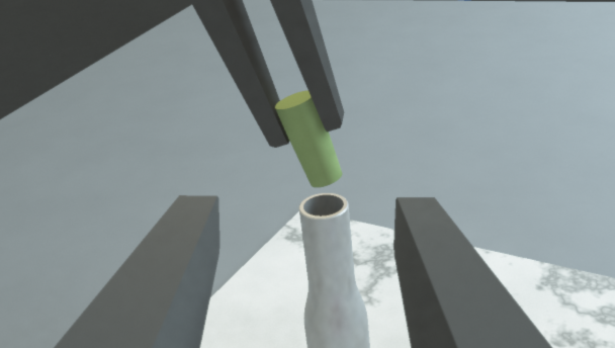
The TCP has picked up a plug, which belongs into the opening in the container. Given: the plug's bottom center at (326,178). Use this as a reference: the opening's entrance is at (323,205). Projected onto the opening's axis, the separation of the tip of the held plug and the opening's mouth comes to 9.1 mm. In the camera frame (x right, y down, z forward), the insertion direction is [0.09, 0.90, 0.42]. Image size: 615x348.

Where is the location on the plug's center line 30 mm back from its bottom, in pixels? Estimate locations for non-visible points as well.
(297,105)

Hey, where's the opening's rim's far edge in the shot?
(322,194)

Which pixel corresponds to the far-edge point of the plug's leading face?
(326,172)

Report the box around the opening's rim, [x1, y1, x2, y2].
[303, 194, 343, 216]

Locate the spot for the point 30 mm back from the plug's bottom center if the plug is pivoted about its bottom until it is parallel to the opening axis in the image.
(318,103)

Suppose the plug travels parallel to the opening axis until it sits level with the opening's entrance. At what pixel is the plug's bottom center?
(328,200)

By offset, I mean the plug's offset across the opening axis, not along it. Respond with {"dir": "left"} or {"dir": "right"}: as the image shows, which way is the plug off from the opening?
{"dir": "right"}

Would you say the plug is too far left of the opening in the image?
No

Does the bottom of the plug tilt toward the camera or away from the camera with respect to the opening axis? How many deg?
Toward, 5.4°

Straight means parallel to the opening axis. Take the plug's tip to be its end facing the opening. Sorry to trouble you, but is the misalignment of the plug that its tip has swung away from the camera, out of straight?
No

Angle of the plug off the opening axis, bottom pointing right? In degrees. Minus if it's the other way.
14.7

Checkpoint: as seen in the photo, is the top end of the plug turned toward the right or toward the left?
left

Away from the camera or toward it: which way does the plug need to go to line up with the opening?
toward
